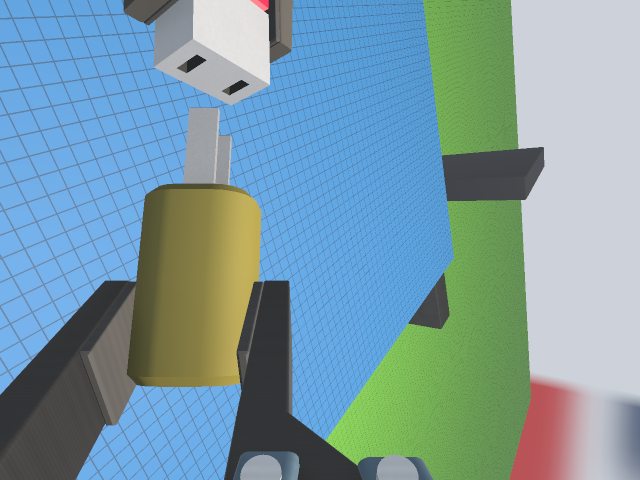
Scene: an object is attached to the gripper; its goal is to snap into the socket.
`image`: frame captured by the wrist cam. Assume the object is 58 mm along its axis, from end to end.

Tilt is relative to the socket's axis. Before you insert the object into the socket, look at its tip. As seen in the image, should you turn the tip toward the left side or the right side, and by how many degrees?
The left side, 2.9 degrees
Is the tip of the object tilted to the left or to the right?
The tip is tilted to the right.
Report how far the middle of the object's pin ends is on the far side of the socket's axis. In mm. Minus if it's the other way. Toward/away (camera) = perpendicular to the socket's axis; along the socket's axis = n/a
1.7
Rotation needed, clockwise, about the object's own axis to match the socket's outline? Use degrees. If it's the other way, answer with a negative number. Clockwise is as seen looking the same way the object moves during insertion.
-37.7
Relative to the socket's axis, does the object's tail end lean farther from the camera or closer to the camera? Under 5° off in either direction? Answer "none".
none
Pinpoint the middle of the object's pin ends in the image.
(212, 122)
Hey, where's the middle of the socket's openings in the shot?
(214, 76)
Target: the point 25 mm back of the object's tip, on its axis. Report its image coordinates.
(205, 225)
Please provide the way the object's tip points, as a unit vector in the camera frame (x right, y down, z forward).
[0.00, -0.97, 0.23]
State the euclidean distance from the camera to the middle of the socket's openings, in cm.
10.8 cm
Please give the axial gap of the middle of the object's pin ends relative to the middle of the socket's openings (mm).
11.0
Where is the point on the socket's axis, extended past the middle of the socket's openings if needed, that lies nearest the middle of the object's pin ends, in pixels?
(214, 119)
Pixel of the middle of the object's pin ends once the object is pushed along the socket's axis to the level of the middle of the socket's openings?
(212, 80)
